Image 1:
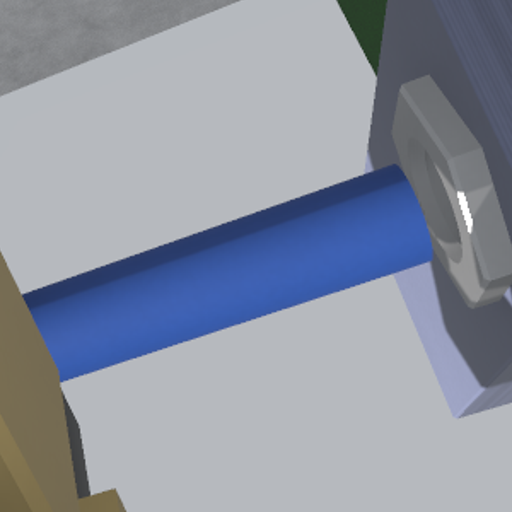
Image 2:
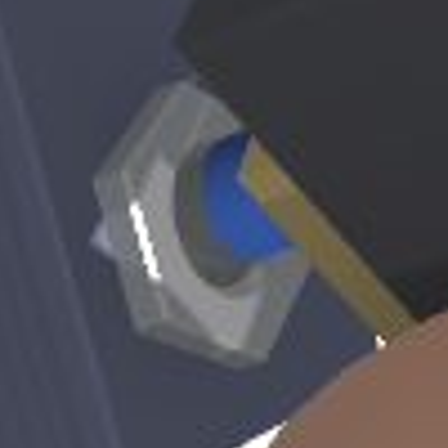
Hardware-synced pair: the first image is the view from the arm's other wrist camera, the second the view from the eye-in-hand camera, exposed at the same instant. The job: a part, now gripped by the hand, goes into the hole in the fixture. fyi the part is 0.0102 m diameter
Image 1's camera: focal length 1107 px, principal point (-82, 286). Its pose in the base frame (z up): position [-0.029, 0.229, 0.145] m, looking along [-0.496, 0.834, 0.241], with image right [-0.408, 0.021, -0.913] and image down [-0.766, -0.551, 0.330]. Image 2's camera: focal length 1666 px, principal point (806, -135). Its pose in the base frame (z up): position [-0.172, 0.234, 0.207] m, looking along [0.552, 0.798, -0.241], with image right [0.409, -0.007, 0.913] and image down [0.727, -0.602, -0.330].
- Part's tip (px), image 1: (411, 212)
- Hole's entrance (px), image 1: (434, 200)
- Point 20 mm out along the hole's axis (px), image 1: (231, 269)
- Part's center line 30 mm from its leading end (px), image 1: (119, 311)
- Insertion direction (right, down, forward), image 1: [0.91, -0.33, -0.24]
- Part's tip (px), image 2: (243, 197)
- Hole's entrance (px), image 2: (227, 218)
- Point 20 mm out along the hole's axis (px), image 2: (441, 146)
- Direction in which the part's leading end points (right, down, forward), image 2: [-0.91, 0.33, 0.24]
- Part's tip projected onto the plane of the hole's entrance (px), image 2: (222, 204)
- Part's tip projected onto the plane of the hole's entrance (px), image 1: (433, 205)

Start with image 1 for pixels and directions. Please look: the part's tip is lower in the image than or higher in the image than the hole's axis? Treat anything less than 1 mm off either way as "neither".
neither

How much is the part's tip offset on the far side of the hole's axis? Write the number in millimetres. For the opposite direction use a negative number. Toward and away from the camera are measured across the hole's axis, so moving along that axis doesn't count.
+1.1

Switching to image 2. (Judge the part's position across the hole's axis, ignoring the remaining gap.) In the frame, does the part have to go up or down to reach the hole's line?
It has to go down in the frame.

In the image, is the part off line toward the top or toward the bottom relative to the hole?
Toward the top
